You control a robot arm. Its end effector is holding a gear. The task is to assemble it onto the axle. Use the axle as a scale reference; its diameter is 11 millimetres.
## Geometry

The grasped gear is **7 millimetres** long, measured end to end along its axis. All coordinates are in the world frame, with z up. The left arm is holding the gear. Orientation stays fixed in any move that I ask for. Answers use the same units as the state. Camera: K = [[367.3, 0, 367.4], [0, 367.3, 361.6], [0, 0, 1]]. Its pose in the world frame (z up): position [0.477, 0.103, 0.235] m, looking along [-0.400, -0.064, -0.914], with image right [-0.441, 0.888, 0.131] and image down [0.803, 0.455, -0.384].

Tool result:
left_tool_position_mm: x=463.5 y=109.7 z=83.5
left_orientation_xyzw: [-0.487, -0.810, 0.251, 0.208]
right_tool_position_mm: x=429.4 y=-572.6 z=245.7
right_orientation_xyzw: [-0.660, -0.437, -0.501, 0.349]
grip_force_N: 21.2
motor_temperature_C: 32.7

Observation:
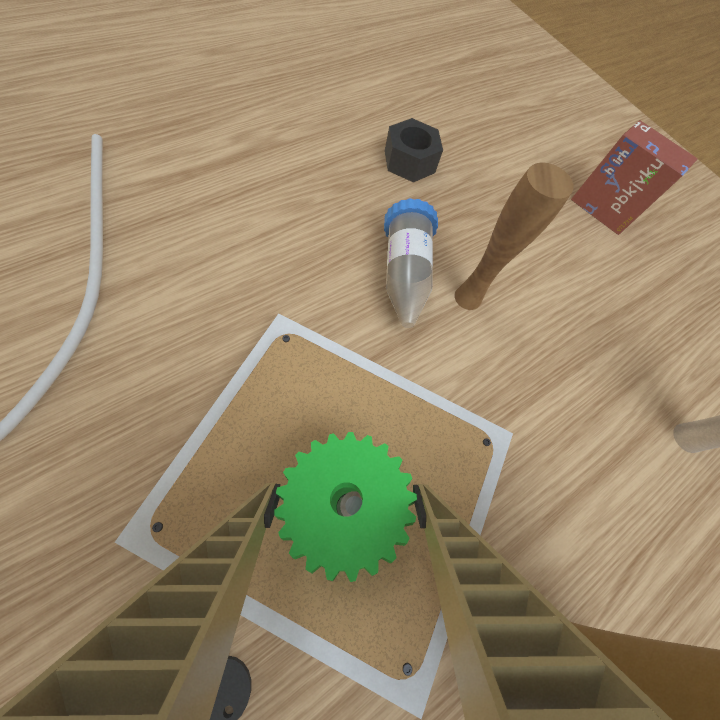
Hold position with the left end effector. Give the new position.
x=463.5 y=109.7 z=83.5
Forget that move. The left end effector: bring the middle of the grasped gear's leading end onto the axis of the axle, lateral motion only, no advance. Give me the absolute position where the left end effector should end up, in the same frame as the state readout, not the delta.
x=462.6 y=113.1 z=83.5
